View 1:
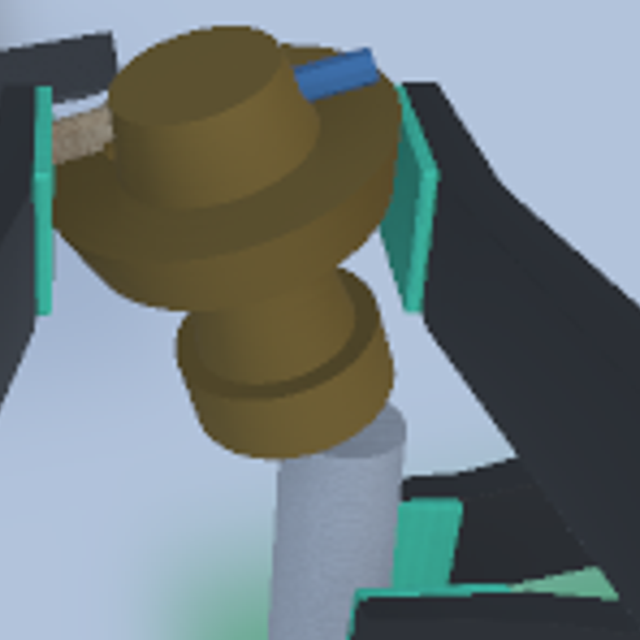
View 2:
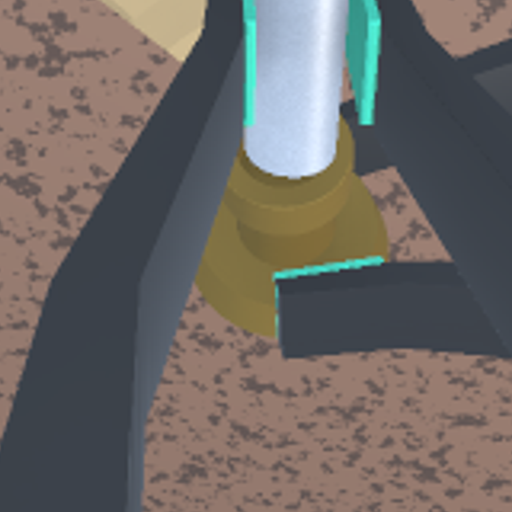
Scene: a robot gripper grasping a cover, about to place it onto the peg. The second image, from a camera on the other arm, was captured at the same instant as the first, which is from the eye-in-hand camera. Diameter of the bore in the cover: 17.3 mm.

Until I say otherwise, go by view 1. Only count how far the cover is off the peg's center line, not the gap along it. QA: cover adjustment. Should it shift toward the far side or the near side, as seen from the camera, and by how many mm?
Far side, 1.5 mm
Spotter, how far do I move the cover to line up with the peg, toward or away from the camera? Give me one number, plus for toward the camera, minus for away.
-1.5 mm
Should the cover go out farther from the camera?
Yes
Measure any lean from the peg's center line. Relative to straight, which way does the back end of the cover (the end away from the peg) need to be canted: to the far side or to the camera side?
Far side
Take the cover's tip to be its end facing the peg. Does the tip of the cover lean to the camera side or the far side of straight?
It leans to the far side, by 10°.
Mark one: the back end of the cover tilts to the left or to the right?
left
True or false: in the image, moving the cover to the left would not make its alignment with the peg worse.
False
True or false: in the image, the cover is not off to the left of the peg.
False
